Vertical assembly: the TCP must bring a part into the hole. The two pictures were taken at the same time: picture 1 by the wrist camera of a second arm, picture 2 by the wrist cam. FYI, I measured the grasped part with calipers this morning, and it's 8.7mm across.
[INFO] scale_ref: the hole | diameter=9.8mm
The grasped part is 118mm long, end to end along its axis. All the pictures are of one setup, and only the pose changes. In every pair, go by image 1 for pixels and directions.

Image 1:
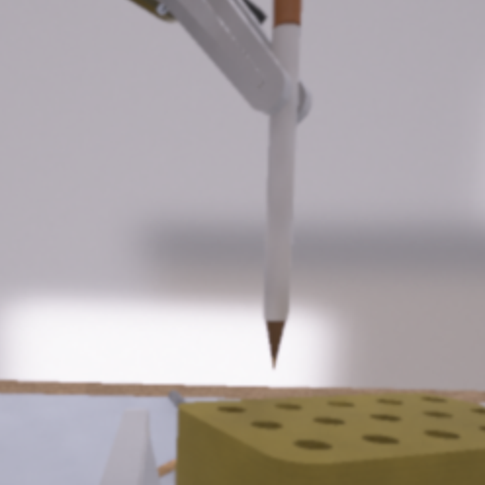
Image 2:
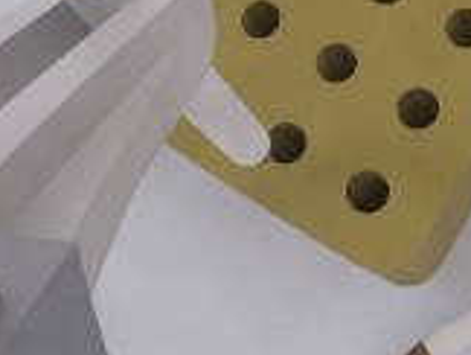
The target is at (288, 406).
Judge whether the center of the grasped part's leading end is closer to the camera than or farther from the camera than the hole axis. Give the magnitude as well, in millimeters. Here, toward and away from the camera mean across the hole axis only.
Farther, 4 mm

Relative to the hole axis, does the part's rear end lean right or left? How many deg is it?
Left, 2°
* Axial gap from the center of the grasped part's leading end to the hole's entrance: 12 mm

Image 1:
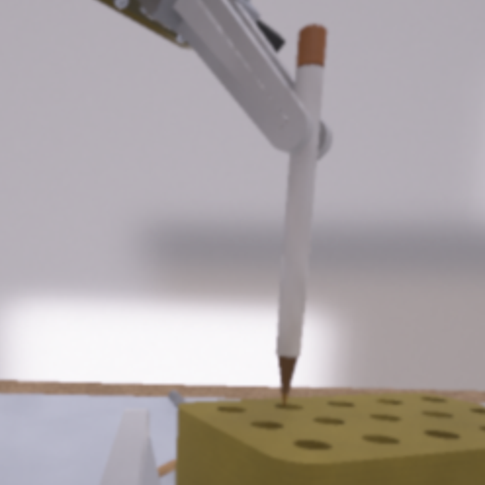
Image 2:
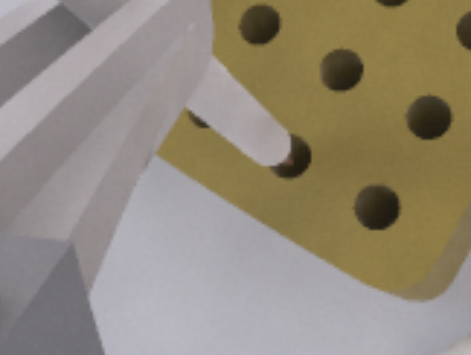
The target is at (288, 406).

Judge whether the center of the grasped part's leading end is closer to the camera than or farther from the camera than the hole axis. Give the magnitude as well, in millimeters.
0 mm

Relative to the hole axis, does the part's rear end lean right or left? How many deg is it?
0°
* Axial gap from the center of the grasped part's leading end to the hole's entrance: 0 mm

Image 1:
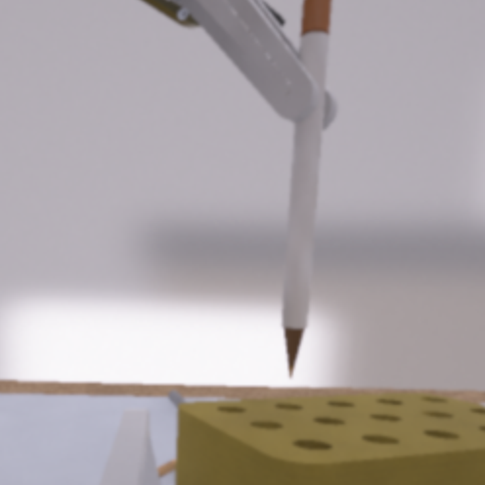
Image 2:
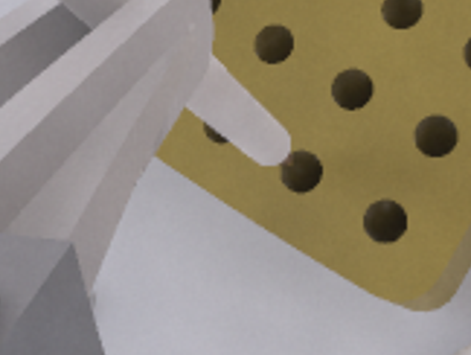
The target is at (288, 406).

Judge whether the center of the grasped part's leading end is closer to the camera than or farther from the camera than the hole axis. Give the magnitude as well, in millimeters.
0 mm

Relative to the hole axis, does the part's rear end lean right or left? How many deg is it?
0°
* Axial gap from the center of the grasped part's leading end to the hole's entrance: 10 mm

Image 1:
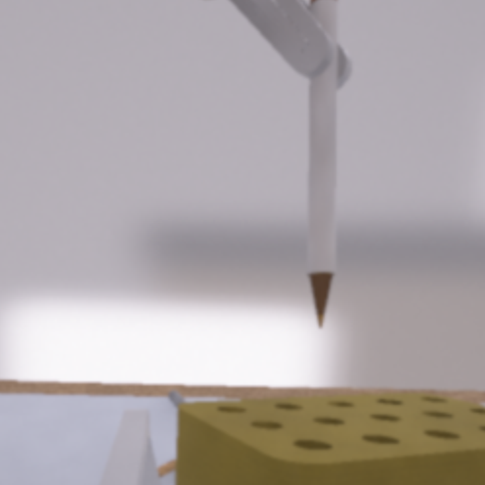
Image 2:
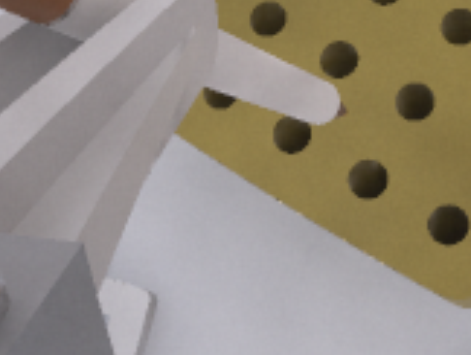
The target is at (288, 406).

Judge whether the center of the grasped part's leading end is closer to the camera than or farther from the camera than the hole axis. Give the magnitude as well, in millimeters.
Closer, 3 mm

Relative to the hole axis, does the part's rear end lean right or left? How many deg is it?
Left, 4°
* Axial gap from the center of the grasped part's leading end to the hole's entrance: 27 mm

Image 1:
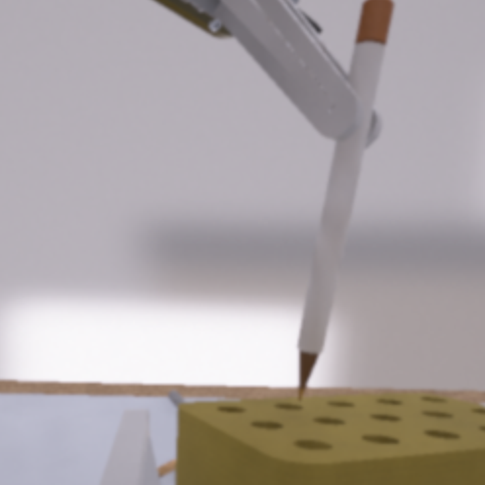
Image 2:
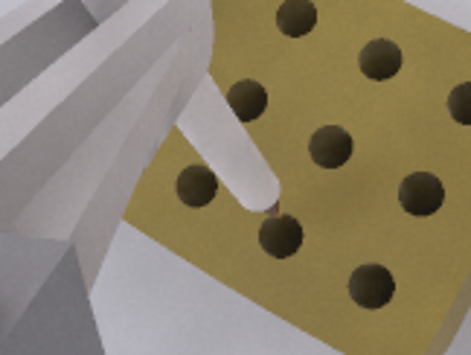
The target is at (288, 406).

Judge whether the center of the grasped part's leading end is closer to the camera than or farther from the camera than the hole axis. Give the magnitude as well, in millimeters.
Closer, 2 mm

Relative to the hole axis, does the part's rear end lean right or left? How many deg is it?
Right, 7°
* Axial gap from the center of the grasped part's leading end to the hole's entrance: 3 mm
